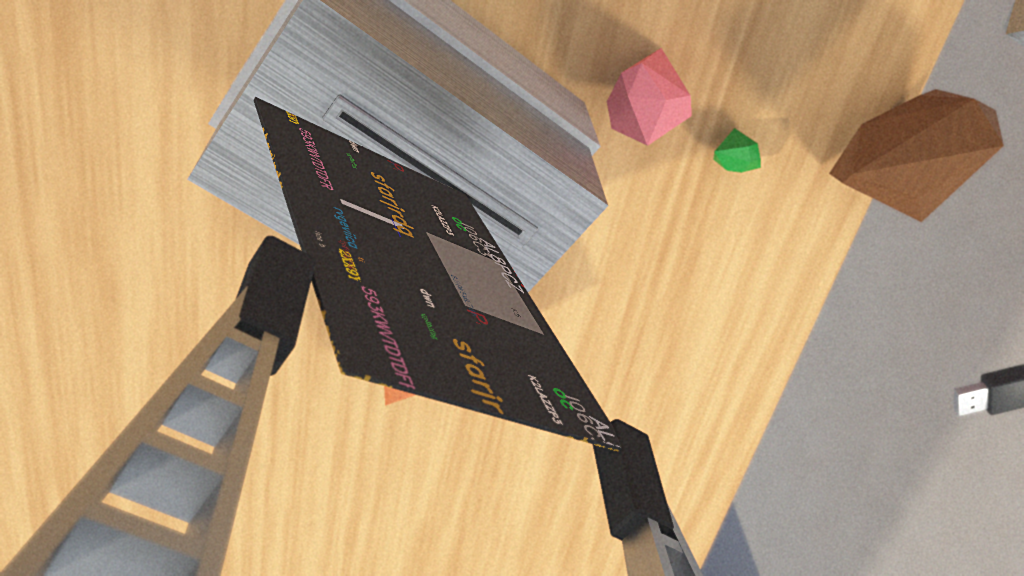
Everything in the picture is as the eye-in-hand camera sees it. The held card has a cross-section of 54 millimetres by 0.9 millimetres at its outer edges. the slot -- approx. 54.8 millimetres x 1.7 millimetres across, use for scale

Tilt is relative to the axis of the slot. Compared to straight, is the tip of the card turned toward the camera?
Yes
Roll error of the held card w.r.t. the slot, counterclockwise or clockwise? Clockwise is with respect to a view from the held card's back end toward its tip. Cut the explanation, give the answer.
Counterclockwise
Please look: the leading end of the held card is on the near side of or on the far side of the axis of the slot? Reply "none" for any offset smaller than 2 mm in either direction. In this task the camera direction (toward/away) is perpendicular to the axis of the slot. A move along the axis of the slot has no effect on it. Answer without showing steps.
Near side
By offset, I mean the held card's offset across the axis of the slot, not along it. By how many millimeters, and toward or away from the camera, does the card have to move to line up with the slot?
13.6 mm away from the camera.
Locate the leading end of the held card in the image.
(367, 150)
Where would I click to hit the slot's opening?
(435, 177)
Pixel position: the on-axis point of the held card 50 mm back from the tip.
(432, 278)
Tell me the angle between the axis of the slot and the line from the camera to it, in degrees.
26°
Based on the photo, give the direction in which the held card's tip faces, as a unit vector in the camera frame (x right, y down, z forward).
[-0.35, -0.57, 0.74]
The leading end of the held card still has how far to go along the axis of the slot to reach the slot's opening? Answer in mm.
18.7 mm
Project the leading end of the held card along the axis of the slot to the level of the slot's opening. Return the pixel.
(374, 118)
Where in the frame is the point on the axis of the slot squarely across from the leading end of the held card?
(434, 213)
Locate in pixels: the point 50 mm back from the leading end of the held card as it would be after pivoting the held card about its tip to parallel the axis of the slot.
(345, 270)
